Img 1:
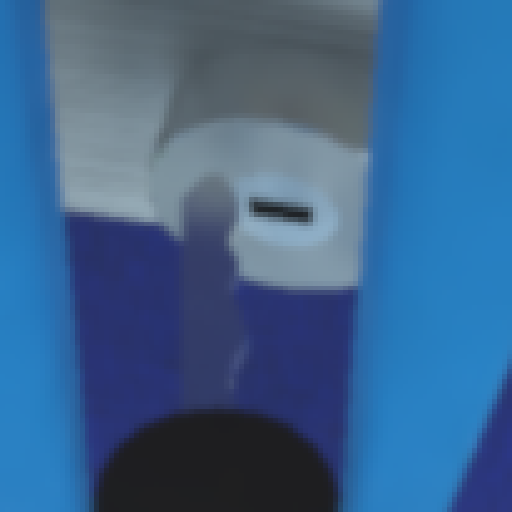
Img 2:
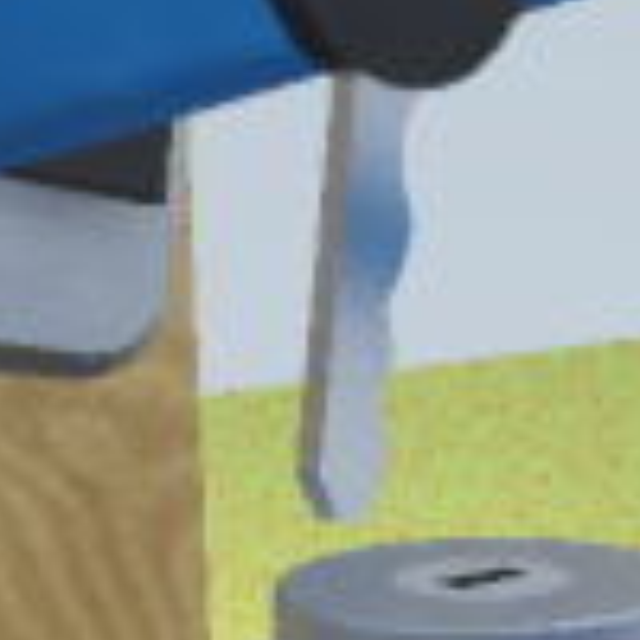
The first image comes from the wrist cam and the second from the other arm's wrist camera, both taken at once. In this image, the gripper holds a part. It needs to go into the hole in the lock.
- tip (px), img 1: (213, 184)
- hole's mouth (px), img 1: (280, 210)
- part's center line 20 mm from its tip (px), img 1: (214, 335)
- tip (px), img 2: (339, 522)
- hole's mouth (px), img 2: (482, 578)
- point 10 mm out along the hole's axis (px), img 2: (480, 435)
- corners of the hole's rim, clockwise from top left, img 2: (429, 582), (503, 567), (534, 573), (460, 590)
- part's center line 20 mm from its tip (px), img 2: (366, 234)
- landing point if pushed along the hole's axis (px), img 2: (340, 575)
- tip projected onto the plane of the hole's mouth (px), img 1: (221, 156)

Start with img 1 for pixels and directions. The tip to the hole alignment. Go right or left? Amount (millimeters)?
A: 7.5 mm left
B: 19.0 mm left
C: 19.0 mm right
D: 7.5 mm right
D

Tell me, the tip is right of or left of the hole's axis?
left

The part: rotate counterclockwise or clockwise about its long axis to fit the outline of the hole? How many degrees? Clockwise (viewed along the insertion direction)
Hard to tell from this view: somewhere between 24.0° clockwise and 5.0° counterclockwise. I'd look again from closer, or from another side.

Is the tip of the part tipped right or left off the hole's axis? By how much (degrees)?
12.0° left

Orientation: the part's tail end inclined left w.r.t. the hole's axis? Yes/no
no

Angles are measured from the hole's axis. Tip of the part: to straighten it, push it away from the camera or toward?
Toward

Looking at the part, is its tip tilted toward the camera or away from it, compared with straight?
away

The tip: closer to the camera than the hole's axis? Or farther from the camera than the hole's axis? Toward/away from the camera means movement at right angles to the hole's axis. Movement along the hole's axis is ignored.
closer

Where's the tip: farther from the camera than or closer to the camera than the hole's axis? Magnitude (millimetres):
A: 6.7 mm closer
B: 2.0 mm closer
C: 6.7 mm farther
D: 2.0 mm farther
A
